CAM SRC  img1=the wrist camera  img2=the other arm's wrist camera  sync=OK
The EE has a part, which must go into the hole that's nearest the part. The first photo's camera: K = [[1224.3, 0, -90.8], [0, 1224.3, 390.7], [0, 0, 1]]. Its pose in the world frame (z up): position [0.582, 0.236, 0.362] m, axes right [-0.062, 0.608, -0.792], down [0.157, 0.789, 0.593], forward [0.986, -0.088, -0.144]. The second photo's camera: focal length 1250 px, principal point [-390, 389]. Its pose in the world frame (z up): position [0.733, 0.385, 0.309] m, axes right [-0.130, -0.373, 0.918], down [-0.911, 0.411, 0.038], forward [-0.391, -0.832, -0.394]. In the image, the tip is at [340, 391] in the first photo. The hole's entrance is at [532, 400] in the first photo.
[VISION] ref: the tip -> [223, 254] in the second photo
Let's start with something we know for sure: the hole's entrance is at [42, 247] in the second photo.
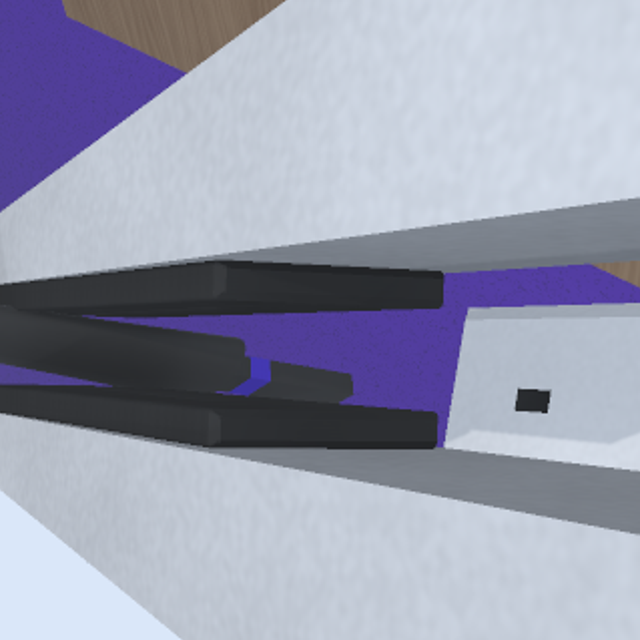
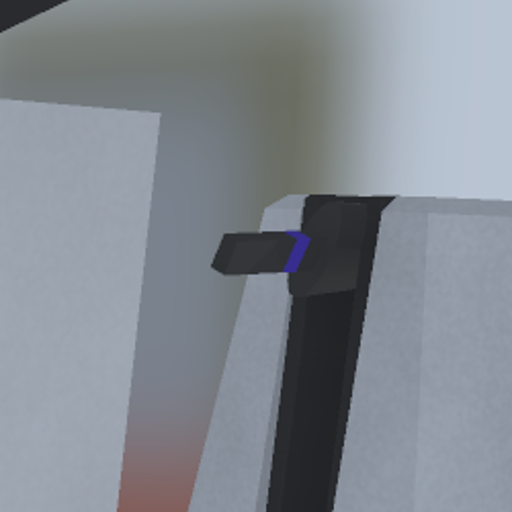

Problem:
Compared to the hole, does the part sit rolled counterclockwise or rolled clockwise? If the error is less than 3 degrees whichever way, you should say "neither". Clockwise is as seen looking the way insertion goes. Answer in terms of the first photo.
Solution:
Counterclockwise

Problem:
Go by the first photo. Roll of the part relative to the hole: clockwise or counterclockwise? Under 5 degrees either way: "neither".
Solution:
Counterclockwise

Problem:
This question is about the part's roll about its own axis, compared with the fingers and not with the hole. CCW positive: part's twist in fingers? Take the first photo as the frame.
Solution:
+22.3°

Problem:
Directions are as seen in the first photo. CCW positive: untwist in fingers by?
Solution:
-22.3°

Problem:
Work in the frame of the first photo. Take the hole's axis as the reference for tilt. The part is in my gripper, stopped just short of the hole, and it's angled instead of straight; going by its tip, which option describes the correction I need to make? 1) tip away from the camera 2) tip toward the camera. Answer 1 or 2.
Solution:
1

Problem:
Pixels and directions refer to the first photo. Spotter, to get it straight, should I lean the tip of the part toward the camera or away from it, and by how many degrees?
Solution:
Away from the camera, 3.3°

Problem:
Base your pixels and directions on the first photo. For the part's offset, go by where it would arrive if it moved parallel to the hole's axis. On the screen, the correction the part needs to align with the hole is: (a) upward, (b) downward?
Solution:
(a) upward

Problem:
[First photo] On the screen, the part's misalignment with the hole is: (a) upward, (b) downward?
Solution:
(b) downward
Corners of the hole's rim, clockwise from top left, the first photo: [518, 388], [551, 390], [547, 413], [514, 410]
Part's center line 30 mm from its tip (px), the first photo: [25, 338]
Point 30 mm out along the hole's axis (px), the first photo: [259, 345]
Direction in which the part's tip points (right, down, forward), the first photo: [0.96, 0.15, 0.23]
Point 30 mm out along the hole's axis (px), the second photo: [264, 254]
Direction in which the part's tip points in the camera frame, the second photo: [-0.93, 0.08, -0.36]
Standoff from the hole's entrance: 21.1 mm
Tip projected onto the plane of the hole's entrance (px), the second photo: [62, 249]
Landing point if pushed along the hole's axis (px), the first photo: [528, 428]
